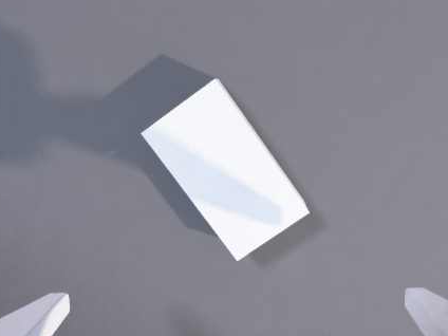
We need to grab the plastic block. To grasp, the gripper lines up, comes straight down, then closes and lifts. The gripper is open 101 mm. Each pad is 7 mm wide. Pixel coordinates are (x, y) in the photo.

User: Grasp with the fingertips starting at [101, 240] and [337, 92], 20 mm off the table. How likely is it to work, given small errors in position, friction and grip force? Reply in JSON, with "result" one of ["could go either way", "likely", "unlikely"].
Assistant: {"result": "could go either way"}
